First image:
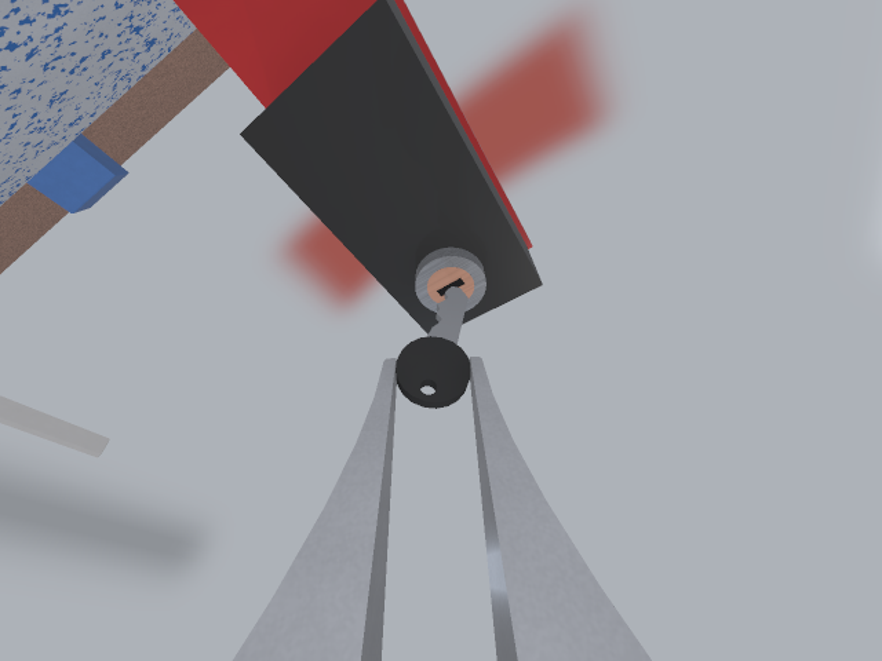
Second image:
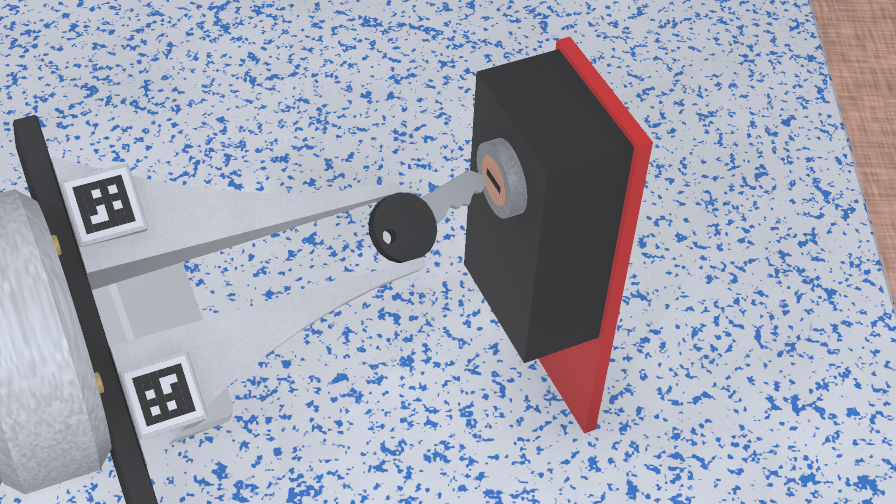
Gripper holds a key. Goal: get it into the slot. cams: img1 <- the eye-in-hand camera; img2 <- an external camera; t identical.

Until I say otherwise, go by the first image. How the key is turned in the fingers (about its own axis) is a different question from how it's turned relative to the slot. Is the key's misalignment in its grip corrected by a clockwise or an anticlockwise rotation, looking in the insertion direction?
Anticlockwise
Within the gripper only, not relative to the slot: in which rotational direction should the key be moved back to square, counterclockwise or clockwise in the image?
Counterclockwise
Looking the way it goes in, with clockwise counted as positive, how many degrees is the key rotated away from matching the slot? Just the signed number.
+40
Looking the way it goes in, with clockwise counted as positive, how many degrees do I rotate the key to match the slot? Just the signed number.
-40
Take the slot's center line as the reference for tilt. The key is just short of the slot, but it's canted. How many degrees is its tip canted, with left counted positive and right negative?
-15°
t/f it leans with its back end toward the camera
false
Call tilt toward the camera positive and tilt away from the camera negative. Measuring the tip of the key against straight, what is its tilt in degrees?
+9°
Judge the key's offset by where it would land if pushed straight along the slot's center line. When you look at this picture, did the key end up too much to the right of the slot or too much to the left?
right
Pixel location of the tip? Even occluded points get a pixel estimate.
[455, 290]
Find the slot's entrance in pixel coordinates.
[450, 287]
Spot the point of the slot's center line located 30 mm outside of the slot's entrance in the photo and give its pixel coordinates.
[456, 359]
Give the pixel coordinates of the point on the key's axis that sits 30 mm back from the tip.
[432, 375]
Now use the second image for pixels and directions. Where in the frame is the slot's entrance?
[493, 180]
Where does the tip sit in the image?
[482, 179]
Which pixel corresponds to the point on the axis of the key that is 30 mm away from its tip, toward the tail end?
[399, 229]
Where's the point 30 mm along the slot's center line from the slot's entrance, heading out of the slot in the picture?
[393, 211]
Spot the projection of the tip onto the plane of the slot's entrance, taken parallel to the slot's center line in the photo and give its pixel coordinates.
[491, 177]
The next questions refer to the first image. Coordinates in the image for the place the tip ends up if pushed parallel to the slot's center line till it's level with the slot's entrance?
[455, 284]
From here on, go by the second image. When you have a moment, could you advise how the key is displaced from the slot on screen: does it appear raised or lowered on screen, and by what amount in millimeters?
Raised, 1.2 mm
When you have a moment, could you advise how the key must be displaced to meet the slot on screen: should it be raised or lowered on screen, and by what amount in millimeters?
Lowered, 1.2 mm
